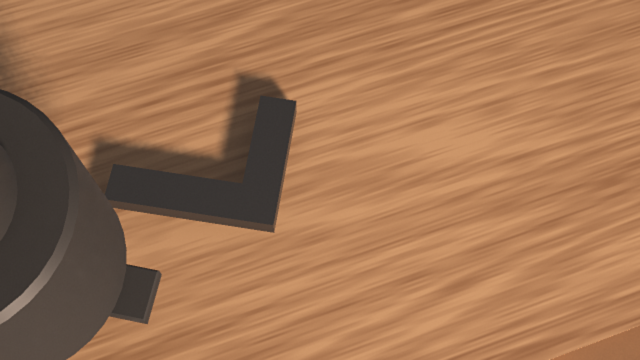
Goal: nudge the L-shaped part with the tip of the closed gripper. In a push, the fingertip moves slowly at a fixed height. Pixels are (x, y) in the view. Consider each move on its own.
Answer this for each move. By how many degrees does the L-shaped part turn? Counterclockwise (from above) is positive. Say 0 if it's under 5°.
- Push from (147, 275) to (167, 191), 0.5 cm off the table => -14
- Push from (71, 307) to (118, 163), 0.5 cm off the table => -23
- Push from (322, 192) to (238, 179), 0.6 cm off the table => 0
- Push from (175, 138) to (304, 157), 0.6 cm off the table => -22
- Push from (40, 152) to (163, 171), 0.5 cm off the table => 0
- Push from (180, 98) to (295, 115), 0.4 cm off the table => -29
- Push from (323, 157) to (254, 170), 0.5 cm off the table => 0
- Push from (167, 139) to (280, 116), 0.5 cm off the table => -21
